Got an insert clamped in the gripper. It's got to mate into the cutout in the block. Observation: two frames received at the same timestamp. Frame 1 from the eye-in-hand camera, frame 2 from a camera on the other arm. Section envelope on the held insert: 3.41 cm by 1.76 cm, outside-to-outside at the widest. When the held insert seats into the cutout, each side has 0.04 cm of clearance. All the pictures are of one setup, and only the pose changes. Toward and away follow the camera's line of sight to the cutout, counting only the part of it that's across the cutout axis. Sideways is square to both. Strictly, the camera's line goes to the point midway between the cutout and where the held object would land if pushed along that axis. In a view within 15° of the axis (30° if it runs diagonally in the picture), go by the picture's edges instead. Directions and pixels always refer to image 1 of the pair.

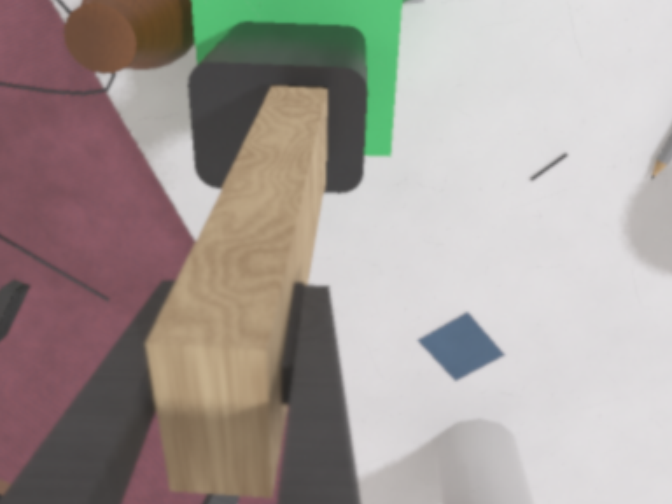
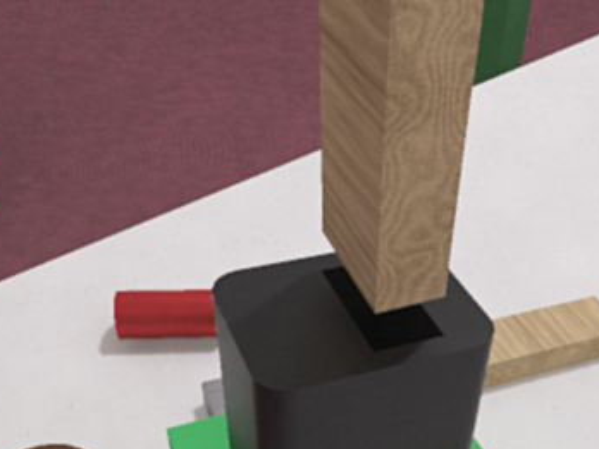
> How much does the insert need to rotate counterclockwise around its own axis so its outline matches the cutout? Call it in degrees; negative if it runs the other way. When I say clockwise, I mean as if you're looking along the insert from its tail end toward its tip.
0
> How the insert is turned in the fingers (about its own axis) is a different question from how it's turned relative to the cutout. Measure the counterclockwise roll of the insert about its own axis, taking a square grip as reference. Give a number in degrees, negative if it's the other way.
0
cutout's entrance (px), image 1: [299, 133]
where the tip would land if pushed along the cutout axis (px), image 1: [302, 125]

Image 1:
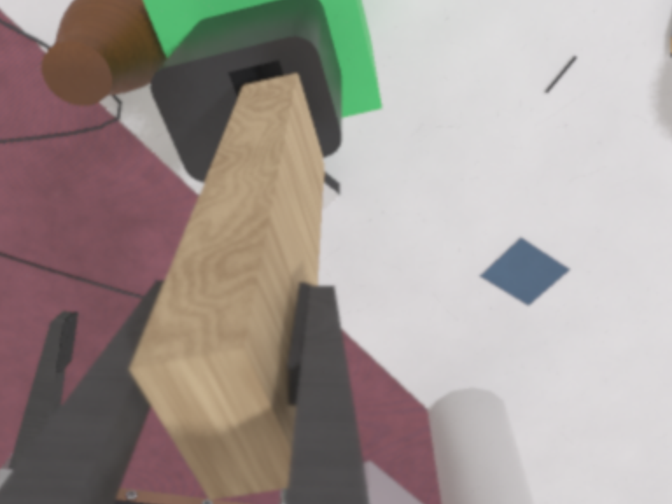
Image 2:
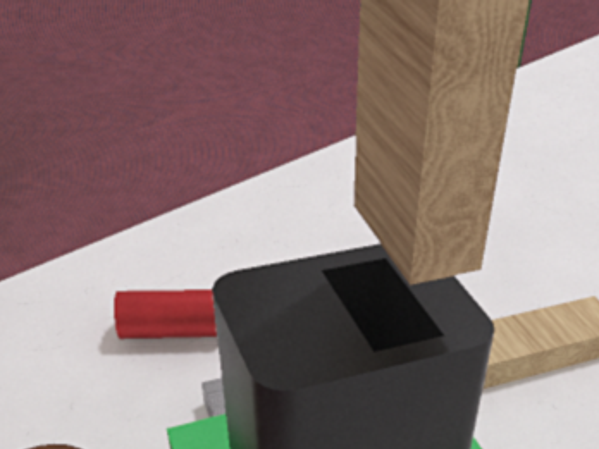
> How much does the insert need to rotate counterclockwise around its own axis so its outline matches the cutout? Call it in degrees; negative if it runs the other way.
1
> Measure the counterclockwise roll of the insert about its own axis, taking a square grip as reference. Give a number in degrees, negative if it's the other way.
15
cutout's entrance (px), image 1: [268, 111]
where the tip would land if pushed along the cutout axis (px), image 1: [289, 105]

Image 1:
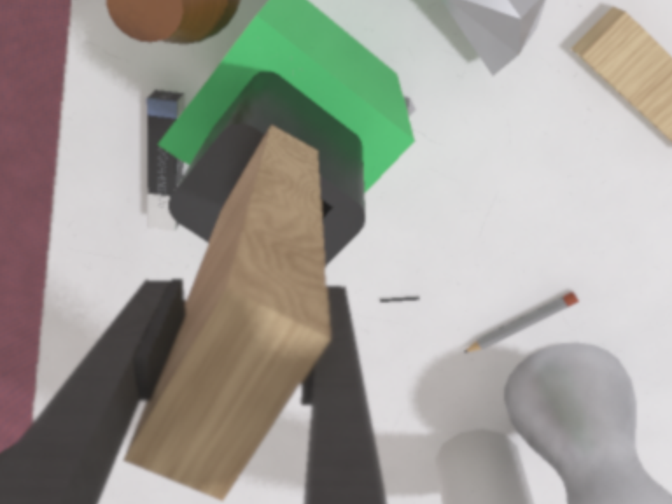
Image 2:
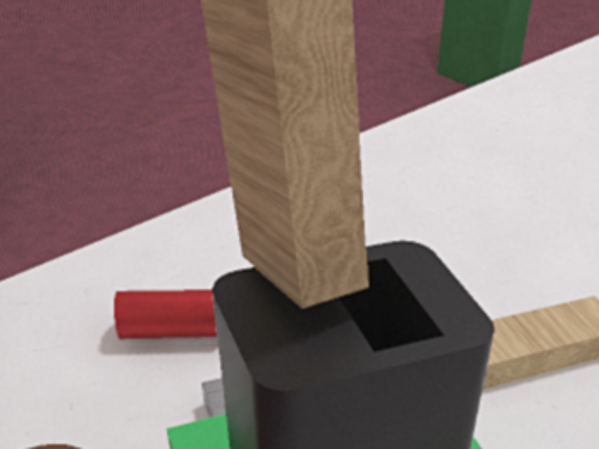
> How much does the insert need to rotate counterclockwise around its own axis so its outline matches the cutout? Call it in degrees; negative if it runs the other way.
-8
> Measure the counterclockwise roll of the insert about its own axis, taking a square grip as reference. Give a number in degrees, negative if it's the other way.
-29
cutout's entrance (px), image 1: [283, 225]
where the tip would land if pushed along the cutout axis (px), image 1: [270, 175]

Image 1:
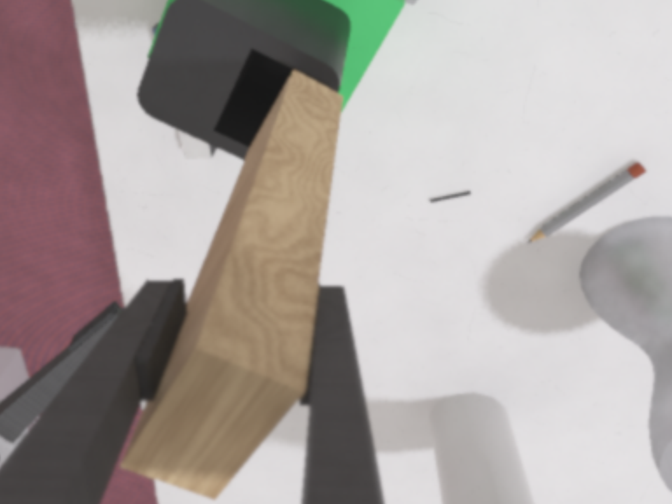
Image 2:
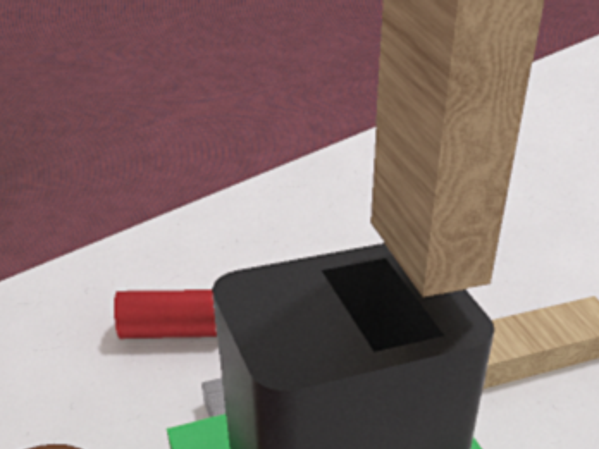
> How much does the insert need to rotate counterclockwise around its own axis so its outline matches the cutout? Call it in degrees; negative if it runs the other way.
2
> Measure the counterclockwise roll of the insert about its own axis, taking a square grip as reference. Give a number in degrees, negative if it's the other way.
-28
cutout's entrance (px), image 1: [256, 103]
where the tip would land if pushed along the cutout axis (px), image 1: [298, 112]

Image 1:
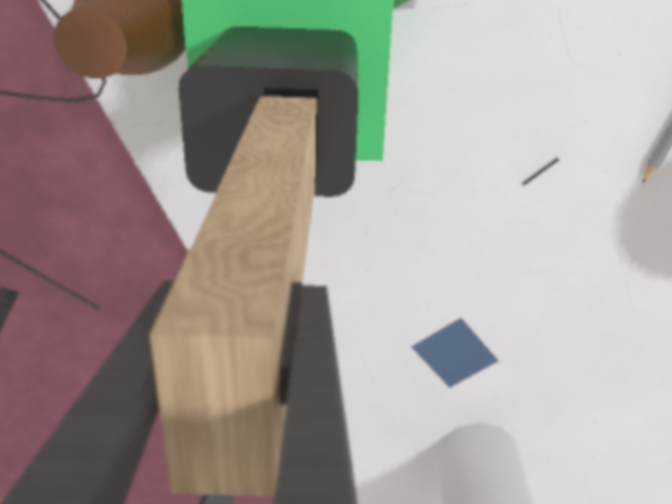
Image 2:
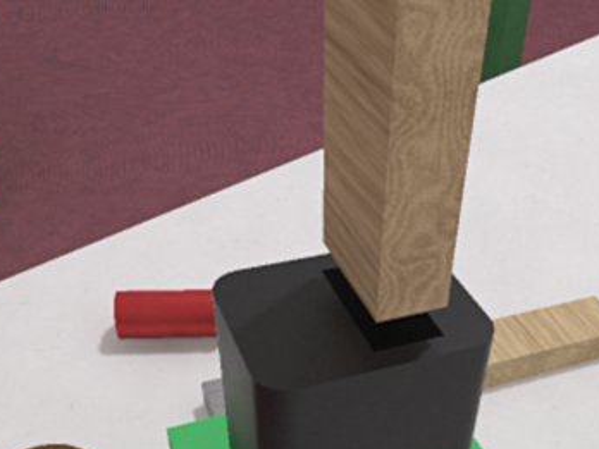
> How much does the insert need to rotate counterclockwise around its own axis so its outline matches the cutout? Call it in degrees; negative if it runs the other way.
0
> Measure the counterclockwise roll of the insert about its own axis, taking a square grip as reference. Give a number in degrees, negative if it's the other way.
0
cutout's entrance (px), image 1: [290, 136]
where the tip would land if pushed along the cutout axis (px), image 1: [290, 136]

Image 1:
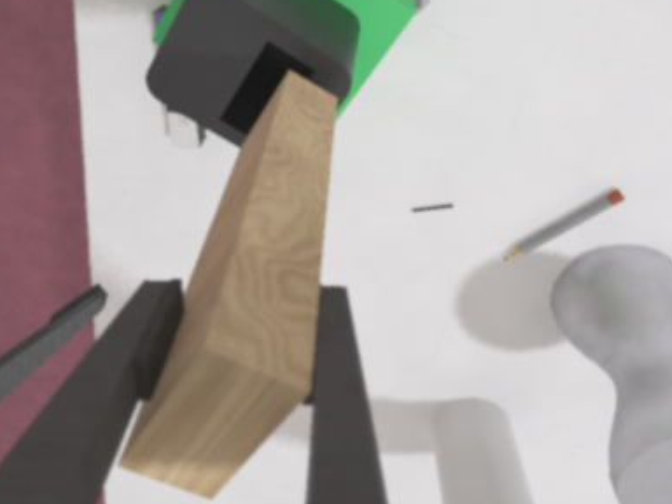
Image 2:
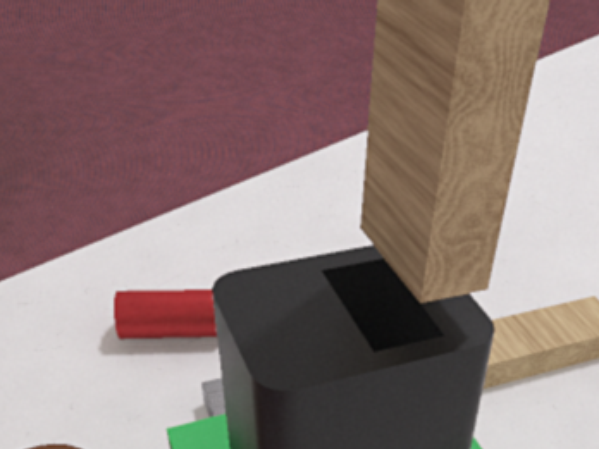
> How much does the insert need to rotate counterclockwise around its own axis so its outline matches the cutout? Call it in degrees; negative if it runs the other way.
-1
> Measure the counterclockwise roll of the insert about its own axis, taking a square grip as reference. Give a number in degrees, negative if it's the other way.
-30
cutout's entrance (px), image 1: [265, 95]
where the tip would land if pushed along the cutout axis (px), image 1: [291, 111]
